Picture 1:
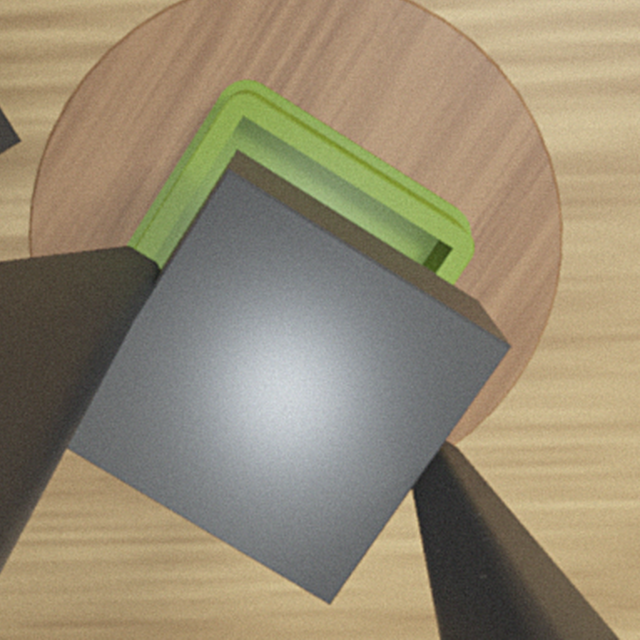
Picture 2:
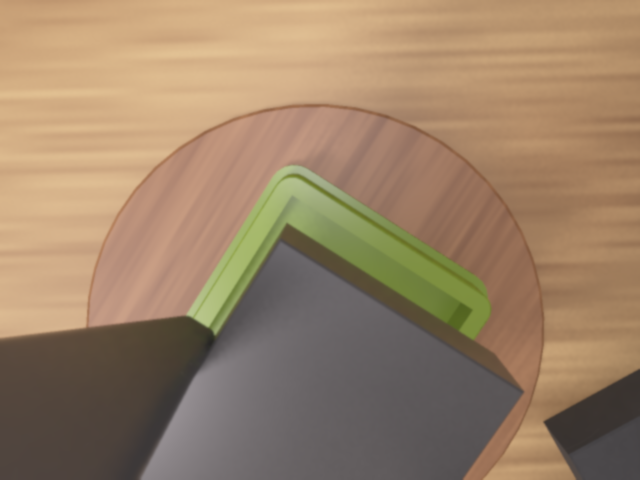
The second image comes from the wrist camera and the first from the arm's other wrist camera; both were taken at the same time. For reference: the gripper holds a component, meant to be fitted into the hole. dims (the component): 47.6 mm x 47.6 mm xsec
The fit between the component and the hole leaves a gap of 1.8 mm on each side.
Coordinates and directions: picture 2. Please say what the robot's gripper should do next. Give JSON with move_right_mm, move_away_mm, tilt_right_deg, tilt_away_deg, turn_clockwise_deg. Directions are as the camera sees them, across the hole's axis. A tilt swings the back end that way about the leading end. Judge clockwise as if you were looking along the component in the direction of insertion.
{"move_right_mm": 0.1, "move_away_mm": 0.0, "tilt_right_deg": 0, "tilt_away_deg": 0, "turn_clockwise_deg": 0}
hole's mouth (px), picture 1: [282, 284]
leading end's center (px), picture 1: [281, 341]
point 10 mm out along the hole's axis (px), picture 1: [281, 299]
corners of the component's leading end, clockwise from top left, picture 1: [237, 148], [477, 299], [323, 522], [89, 381]
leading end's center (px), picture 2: [325, 388]
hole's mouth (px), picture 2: [325, 341]
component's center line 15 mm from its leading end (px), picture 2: [325, 417]
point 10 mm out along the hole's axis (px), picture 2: [325, 353]
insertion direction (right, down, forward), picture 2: [0.01, -0.14, 0.99]
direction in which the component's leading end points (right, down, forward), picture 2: [0.01, -0.14, 0.99]
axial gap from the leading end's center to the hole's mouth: 34.1 mm
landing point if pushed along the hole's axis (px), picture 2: [324, 341]
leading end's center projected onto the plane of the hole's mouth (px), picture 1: [282, 284]
